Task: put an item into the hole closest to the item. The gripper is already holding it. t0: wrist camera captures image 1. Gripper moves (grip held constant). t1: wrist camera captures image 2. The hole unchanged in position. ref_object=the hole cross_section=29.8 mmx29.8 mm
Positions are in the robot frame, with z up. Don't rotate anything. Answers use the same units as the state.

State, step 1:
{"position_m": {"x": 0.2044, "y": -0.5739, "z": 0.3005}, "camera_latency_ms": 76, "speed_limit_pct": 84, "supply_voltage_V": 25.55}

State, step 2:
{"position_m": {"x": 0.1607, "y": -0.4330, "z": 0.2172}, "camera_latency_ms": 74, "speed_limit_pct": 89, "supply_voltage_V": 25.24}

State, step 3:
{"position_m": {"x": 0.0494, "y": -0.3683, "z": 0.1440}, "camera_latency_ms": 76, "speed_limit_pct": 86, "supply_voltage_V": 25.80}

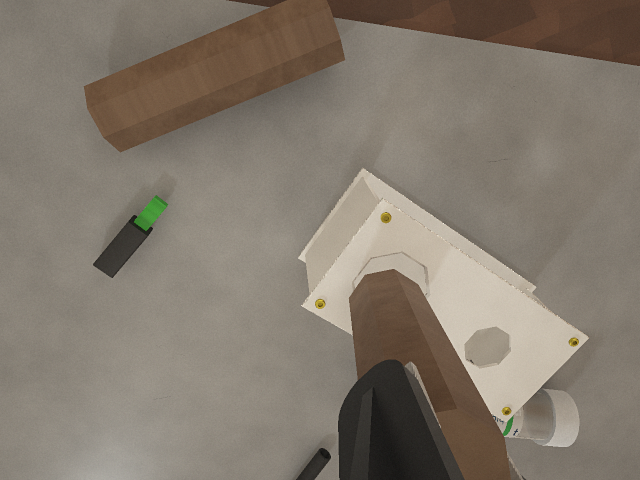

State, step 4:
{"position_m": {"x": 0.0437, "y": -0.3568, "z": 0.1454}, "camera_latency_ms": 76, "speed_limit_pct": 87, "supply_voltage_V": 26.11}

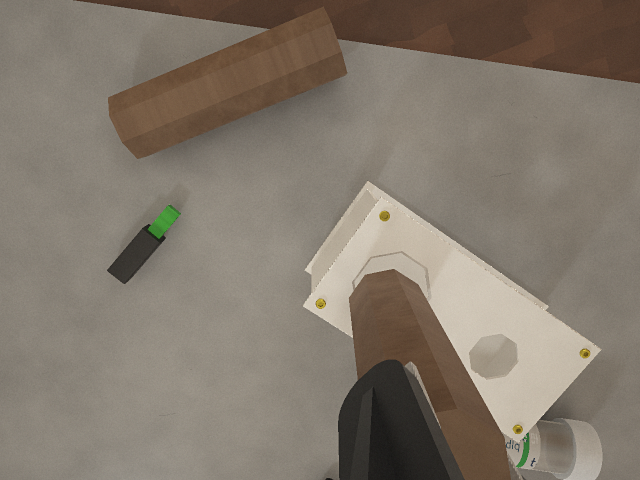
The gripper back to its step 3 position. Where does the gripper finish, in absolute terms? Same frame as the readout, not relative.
{"x": 0.0494, "y": -0.3683, "z": 0.1440}
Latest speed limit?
87%
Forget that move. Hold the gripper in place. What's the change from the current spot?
{"x": 0.0000, "y": 0.0000, "z": 0.0000}
